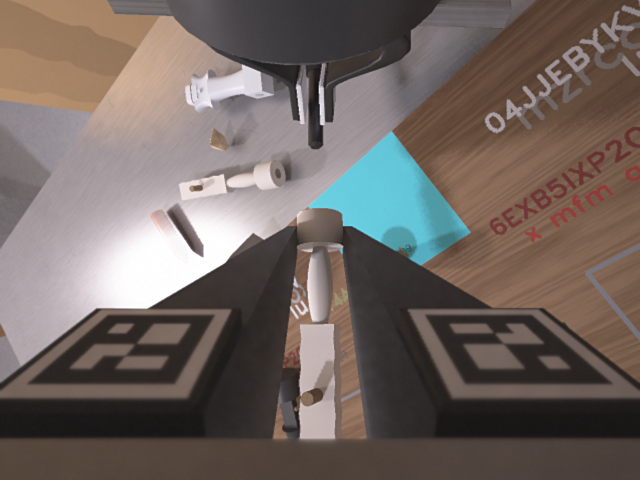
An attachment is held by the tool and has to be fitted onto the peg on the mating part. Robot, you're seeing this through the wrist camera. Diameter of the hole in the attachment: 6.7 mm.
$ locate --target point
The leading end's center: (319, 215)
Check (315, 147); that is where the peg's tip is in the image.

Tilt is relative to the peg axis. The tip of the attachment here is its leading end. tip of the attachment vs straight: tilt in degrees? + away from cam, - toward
+5.4°
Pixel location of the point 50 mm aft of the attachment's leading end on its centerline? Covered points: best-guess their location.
(320, 349)
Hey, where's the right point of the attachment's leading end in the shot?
(342, 215)
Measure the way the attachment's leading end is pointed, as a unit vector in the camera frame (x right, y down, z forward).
[-0.01, -0.97, 0.25]
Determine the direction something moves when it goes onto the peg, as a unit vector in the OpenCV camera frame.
[0.00, -0.99, 0.16]
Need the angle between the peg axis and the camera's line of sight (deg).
66.9°
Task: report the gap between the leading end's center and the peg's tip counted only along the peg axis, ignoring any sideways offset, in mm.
27.5 mm
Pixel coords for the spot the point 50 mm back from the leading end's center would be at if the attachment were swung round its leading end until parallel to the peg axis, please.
(319, 348)
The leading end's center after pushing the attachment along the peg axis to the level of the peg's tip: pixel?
(319, 147)
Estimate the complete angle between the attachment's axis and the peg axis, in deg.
5.4°
